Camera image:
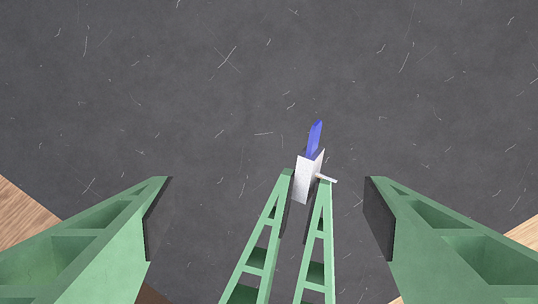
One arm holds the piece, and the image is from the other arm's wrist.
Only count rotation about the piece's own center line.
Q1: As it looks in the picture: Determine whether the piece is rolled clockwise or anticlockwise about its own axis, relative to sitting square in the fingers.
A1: clockwise

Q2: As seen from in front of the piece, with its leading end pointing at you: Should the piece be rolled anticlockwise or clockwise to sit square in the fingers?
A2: anticlockwise

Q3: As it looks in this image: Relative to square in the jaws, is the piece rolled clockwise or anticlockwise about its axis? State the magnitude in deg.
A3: 14° clockwise
